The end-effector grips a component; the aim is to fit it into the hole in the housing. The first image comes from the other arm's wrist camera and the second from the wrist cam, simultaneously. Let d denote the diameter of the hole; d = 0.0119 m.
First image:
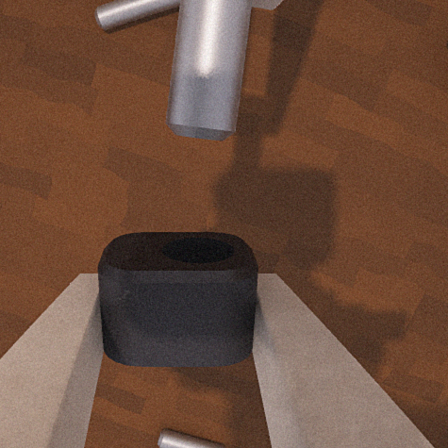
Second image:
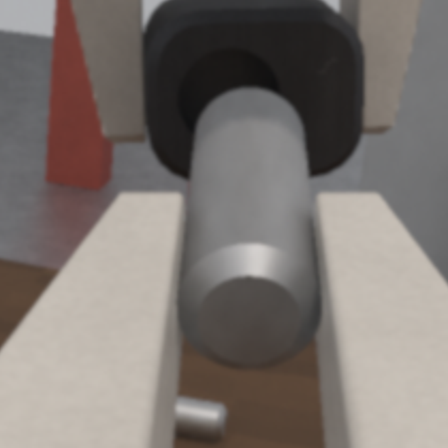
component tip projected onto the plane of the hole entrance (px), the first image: [197, 251]
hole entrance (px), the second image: [229, 99]
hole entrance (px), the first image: [198, 249]
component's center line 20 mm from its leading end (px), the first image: [215, 9]
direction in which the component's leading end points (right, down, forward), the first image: [-0.12, 0.95, 0.30]
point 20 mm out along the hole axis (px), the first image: [199, 127]
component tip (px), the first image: [199, 137]
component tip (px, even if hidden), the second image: [249, 133]
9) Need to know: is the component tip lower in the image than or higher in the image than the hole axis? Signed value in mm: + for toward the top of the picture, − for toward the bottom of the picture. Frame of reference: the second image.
1
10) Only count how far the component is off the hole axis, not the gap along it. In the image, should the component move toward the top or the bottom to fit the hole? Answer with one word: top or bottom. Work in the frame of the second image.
bottom
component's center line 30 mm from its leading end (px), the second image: [249, 278]
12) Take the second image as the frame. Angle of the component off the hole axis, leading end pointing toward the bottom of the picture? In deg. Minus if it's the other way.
-6
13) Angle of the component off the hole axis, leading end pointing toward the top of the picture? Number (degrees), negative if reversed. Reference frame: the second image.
6
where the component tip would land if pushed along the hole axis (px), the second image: [230, 90]
